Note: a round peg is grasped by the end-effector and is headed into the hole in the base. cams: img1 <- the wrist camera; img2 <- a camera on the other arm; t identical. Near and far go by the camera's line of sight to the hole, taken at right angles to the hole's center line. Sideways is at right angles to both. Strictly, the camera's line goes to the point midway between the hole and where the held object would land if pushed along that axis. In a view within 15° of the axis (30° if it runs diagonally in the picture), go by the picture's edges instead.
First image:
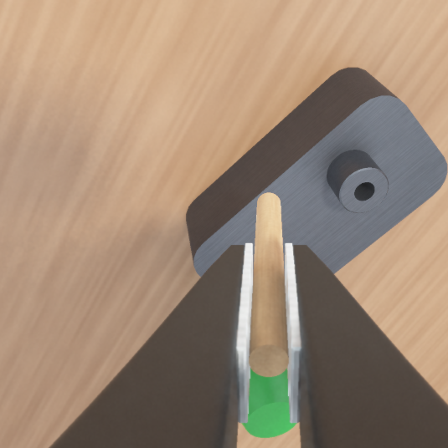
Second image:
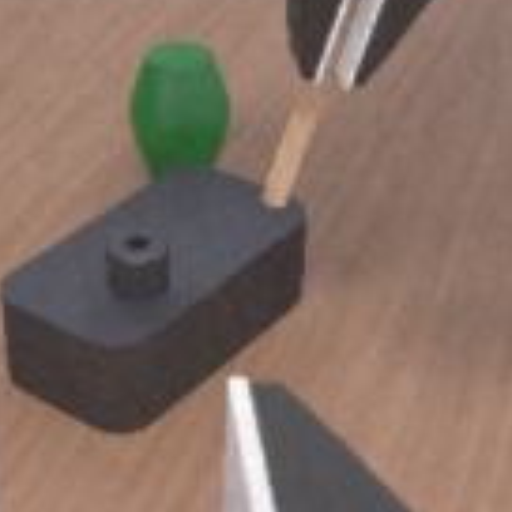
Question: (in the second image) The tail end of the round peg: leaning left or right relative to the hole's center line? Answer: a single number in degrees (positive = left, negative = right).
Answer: -14.4
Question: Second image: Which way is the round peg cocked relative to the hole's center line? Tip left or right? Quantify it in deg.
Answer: left, 14.4°
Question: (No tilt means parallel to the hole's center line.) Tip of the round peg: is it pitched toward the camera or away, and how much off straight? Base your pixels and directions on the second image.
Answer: Away, 6.9°
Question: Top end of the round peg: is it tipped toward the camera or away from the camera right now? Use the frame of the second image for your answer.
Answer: toward
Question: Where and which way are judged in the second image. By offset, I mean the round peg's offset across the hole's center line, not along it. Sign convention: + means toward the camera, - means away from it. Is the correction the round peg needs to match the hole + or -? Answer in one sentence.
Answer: The correction is -.
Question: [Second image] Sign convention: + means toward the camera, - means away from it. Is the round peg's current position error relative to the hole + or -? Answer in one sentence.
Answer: The error is +.
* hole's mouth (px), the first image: [364, 191]
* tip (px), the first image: [268, 203]
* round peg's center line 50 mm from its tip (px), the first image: [268, 317]
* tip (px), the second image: [274, 199]
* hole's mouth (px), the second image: [137, 242]
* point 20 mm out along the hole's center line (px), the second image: [135, 169]
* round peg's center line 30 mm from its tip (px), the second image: [312, 95]
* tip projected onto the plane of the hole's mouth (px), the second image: [272, 245]
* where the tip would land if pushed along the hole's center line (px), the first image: [258, 179]
